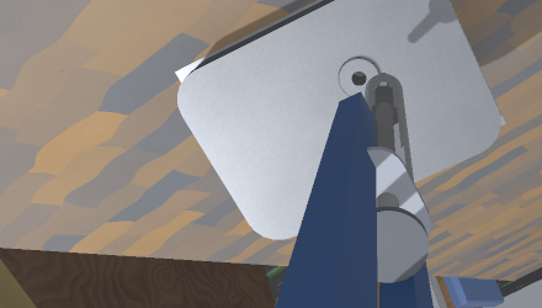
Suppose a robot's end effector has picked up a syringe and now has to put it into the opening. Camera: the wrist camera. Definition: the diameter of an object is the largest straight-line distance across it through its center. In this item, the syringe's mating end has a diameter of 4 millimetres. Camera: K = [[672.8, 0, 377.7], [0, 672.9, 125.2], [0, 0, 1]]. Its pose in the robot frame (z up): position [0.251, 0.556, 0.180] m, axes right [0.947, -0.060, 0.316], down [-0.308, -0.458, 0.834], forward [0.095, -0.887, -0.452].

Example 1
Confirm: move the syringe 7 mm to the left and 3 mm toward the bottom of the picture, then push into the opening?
Yes. It's already straight, so go ahead.
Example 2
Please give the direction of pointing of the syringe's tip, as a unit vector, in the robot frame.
[0.19, -0.69, -0.70]
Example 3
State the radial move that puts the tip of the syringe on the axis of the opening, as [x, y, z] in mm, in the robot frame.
[-7.8, -2.1, -0.1]
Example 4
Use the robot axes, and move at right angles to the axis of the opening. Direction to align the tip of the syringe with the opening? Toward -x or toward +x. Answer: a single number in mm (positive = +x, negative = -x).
-8
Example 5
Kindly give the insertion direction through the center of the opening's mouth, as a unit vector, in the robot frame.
[0.19, -0.69, -0.70]
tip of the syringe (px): (383, 78)
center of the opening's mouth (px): (359, 78)
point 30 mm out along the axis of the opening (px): (355, 108)
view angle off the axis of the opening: 15°
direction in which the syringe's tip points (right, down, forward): [0.00, -0.32, 0.95]
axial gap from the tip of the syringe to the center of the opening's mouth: 12 mm
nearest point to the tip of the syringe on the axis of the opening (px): (357, 89)
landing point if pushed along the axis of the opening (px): (383, 67)
